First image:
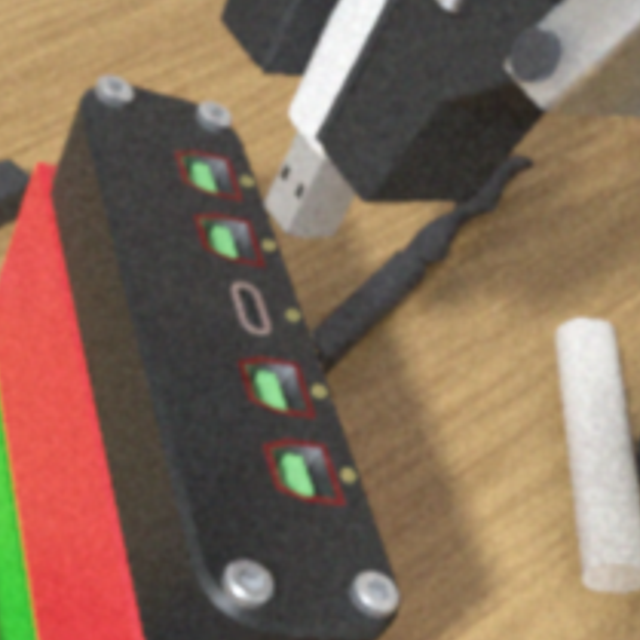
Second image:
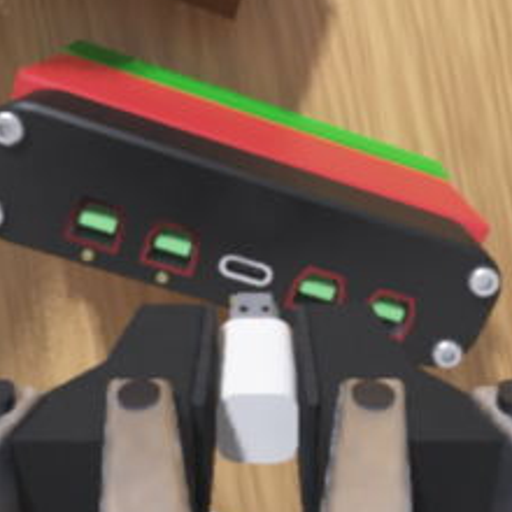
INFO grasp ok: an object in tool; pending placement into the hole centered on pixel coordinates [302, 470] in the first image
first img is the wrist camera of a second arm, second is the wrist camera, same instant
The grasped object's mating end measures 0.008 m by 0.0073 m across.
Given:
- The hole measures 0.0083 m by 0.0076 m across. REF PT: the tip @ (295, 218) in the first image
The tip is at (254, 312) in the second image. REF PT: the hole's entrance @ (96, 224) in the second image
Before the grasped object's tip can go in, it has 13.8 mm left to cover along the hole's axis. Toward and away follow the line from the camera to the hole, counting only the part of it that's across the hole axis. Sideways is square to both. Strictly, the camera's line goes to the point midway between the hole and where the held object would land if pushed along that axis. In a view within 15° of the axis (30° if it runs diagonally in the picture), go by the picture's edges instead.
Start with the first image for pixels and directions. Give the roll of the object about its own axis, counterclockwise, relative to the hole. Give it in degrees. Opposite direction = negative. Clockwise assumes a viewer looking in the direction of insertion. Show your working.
Across its tip, its midline runs from (280, 198) to (311, 239)
Matched to the hole, that would run from (288, 198) to (303, 238)
So it's rolled about 19° counterclockwise
Answer: 19

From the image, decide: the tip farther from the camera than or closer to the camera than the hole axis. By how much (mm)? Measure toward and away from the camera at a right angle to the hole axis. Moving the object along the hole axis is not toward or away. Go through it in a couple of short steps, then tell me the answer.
The first image: tip at (295, 218), hole at (302, 470)
The second image: tip at (254, 312), hole at (96, 224)
Let g be the gap along the axis, d the offset away from the first image's camera, and s the offset to the right in the first image
s ≈ -17.3 mm
In the first image it looks 26.2 mm out along the axis: 0.78 g + 0.62 d + 0.04 s = 26.2
In the second image it looks 30.3 mm across the axis (right is positive): 0.94 d - 0.33 s = 30.3
Solving: g = 13.7 mm, d = 26.2 mm
Answer: 26.2 mm farther

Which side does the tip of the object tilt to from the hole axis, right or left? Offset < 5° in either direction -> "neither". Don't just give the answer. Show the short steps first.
Tip at (295, 218)
10 mm back along its center line: (329, 151)
If it were straight, that would be at (331, 152)
The difference has a component of 2.6 px left
At about 8.12 px/mm, that's 2.6 / 8.12 = 0.3 mm
Its rear end leans asin(0.3 / 10) = 2° that way, so its tip points right
Answer: neither
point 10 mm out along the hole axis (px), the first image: (340, 415)
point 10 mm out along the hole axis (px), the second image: (82, 245)
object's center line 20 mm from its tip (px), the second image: (256, 380)
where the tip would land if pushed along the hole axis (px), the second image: (254, 276)
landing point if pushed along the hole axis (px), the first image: (251, 299)
